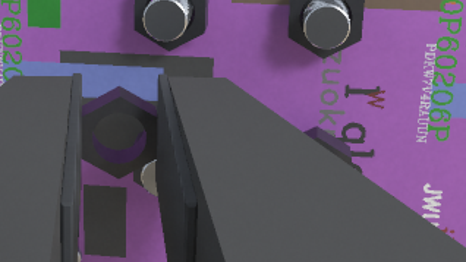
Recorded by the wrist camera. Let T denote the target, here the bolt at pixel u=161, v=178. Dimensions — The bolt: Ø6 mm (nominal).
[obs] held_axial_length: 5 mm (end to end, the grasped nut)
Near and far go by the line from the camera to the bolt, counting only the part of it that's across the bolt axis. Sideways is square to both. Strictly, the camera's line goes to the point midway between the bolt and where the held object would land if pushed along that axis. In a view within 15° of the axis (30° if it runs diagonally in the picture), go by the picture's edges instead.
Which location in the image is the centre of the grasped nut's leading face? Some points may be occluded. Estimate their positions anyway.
(118, 125)
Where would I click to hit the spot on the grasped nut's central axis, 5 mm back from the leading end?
(119, 138)
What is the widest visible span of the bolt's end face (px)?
42 px
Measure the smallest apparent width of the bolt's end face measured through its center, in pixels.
38 px
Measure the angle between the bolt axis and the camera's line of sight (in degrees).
23°
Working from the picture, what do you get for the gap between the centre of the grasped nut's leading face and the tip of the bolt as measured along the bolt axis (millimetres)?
4 mm
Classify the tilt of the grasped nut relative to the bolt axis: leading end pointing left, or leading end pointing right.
left
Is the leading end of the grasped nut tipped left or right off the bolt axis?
left
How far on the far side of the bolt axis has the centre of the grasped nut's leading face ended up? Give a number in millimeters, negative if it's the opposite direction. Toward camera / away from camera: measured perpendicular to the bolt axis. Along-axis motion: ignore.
-6
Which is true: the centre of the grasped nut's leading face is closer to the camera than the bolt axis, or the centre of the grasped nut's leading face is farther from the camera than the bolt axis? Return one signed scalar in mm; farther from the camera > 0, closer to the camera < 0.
-6
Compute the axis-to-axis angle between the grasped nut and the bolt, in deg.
11°
